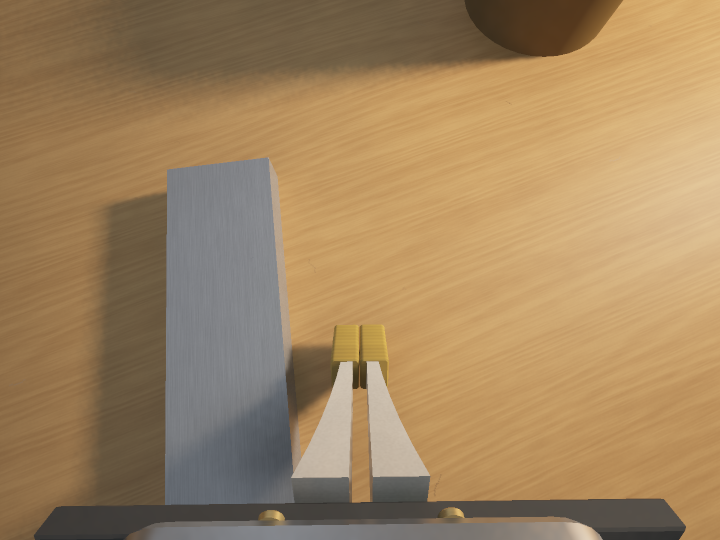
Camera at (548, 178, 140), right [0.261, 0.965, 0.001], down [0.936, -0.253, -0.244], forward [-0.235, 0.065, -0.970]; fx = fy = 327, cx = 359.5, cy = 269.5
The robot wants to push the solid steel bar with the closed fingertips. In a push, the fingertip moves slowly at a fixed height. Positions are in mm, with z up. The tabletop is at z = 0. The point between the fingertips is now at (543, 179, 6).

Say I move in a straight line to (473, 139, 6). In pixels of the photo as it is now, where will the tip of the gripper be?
(231, 207)

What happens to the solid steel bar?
It slides, and turns counterclockwise by about 20° (seen from above).
